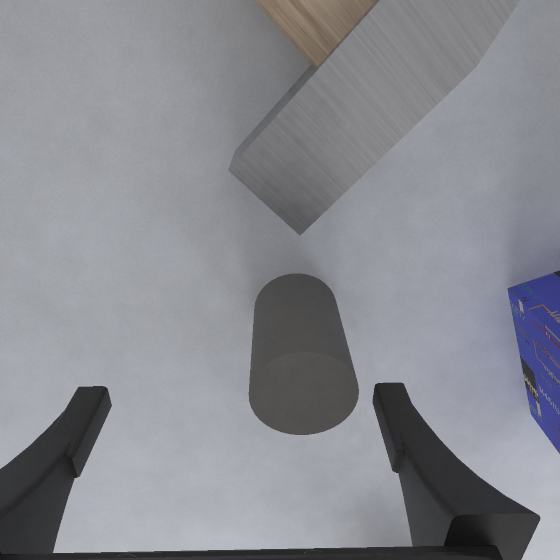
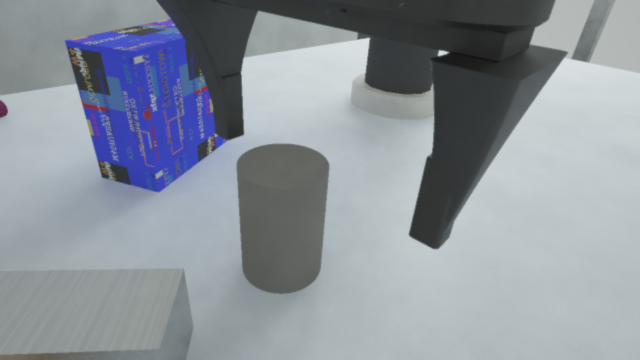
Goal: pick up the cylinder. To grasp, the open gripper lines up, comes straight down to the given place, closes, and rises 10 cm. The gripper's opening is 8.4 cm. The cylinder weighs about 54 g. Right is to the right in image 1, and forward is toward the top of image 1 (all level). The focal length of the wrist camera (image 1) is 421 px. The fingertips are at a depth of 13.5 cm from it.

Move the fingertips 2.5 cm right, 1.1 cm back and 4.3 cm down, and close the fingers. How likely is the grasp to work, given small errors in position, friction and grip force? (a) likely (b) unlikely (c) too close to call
a

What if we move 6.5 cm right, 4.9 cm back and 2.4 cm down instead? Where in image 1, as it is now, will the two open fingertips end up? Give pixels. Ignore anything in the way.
[303, 440] and [499, 438]
